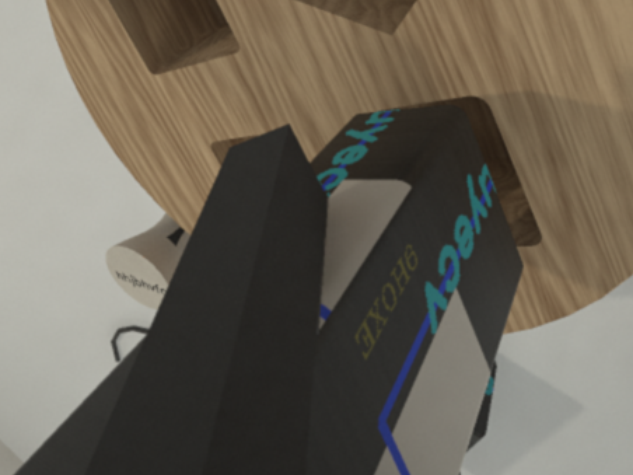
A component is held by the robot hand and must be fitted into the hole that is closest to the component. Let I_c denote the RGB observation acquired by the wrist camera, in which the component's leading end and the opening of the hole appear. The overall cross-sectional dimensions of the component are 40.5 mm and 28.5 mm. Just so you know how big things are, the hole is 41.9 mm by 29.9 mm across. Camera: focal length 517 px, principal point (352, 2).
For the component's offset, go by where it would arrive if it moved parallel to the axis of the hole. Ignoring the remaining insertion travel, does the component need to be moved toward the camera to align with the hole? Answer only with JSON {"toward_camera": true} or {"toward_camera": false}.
{"toward_camera": false}

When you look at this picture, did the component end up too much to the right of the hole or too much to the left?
left

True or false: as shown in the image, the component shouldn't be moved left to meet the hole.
True

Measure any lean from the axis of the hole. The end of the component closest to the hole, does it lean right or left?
It leans right.

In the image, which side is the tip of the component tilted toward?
Right

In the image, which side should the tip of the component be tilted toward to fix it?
Left
